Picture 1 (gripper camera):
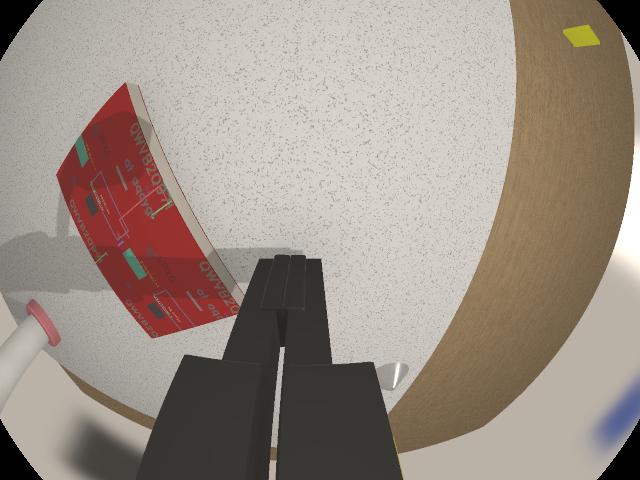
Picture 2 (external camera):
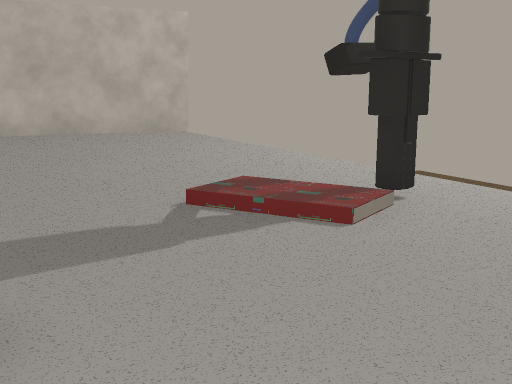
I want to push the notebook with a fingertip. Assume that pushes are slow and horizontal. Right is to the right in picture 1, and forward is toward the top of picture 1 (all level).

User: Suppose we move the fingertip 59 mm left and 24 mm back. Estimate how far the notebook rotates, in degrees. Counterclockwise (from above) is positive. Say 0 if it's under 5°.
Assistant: -19

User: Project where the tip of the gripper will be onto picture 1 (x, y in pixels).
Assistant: (203, 303)

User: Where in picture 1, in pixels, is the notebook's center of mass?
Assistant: (129, 231)

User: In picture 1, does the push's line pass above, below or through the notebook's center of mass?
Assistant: Below it
